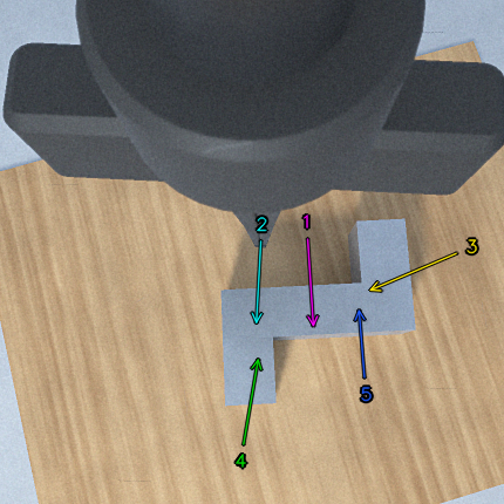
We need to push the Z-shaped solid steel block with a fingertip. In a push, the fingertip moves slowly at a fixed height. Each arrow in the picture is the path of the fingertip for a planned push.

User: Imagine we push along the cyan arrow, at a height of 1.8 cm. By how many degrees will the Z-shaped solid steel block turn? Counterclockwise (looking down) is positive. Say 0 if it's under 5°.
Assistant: 18
